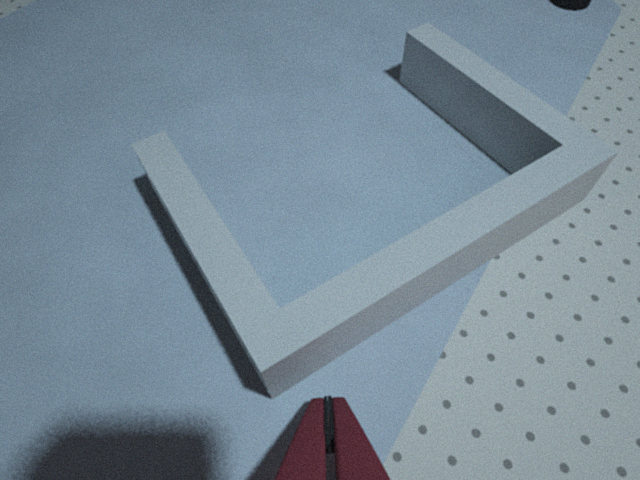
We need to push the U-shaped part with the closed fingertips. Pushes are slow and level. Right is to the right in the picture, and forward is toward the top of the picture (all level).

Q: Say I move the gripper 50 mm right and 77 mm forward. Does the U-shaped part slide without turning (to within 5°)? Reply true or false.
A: true

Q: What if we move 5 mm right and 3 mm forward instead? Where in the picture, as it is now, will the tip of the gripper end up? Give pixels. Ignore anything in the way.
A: (342, 396)

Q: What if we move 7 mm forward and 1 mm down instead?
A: (326, 384)
